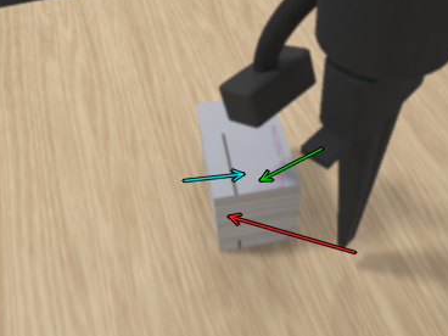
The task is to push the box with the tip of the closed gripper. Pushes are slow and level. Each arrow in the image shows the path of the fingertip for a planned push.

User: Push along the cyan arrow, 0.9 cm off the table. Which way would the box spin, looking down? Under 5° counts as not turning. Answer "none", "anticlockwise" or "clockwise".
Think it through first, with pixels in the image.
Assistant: The push goes from (183, 180) to (242, 174).
In the image, it goes mostly right.
The center of mass is at (246, 170). Projected to the push's height, it's at (247, 189).
The push's line passes above the center of mass.
Pushing right, above the center of mass, turns it clockwise.
Answer: clockwise
